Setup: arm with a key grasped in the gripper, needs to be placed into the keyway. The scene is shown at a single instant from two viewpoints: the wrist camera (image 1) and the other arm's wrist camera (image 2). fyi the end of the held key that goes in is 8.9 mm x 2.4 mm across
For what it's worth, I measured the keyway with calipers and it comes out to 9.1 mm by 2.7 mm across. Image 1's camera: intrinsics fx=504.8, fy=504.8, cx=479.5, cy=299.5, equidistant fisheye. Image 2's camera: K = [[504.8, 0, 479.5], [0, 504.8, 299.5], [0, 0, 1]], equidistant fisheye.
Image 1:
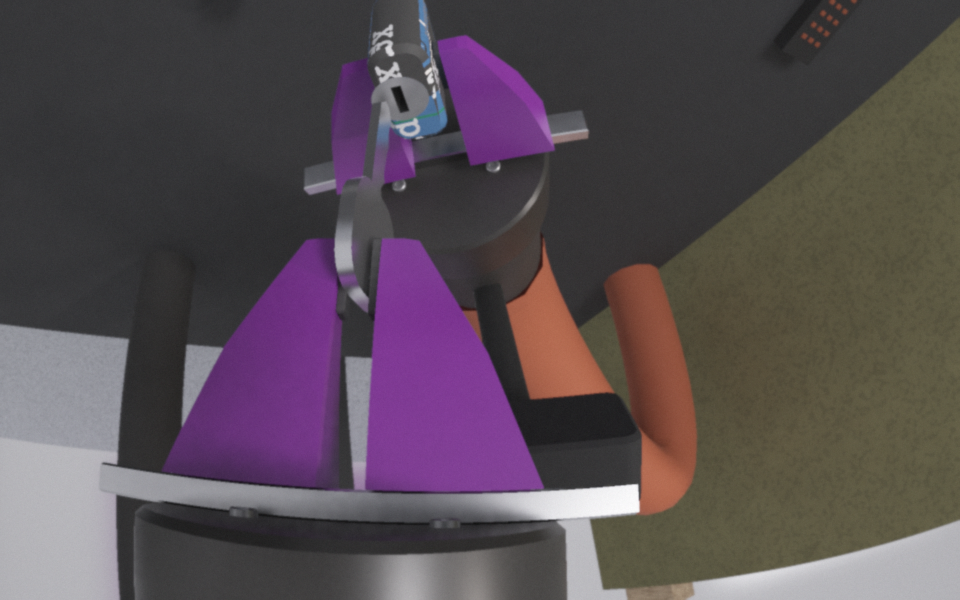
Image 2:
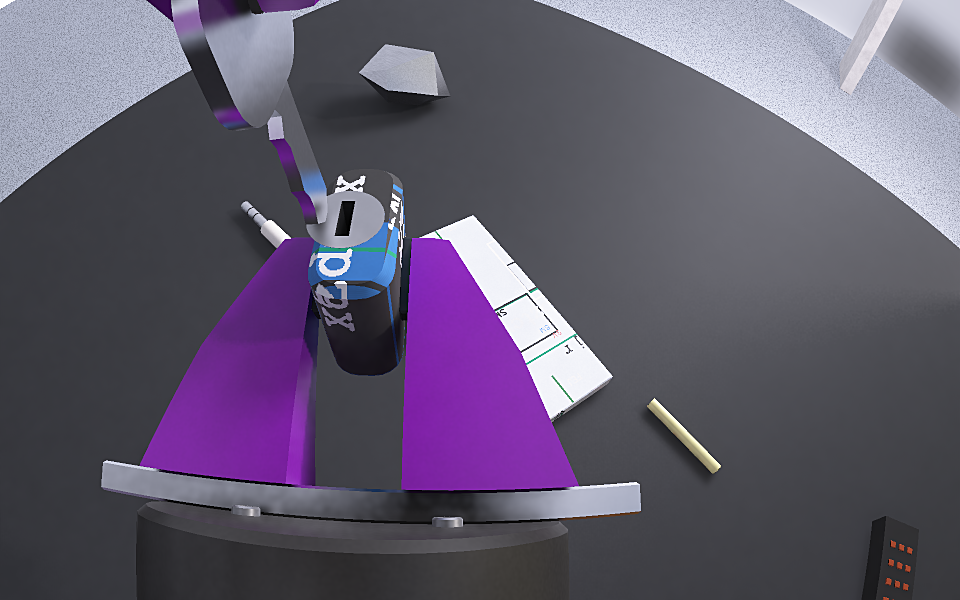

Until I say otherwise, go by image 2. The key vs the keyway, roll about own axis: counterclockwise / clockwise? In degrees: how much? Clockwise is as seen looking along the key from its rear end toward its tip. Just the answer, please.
clockwise, 1°
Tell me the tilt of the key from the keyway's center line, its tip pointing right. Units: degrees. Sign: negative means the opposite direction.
7
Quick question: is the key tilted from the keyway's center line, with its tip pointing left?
no
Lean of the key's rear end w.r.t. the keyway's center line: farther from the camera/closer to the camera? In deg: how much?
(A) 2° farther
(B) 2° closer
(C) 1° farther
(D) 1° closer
B
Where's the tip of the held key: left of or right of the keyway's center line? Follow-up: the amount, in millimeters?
left, 4.5 mm
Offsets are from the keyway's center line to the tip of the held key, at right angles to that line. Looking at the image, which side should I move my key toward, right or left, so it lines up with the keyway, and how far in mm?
Right, 4.5 mm
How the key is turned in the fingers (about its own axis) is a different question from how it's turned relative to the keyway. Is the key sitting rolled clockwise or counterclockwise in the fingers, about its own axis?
counterclockwise
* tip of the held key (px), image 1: [383, 105]
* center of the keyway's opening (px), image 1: [400, 99]
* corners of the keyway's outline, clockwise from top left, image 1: [390, 87], [400, 85], [409, 110], [400, 113]
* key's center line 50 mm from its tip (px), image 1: [364, 282]
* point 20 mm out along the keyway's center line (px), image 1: [401, 153]
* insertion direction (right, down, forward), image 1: [-0.11, -0.88, 0.46]
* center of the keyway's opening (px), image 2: [345, 218]
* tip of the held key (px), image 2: [320, 216]
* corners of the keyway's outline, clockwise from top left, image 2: [341, 201], [355, 201], [348, 236], [334, 236]
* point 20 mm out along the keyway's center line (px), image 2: [330, 130]
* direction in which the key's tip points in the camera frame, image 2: [0.03, 0.51, 0.86]
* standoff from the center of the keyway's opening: 0.7 mm
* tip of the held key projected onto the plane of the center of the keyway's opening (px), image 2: [321, 218]
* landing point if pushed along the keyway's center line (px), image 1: [383, 104]
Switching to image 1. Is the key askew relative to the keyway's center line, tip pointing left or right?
right
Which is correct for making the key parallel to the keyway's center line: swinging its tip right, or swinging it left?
left
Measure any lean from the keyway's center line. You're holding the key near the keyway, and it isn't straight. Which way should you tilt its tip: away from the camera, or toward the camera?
away
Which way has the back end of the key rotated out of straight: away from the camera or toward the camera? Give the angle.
Away from the camera, 6°
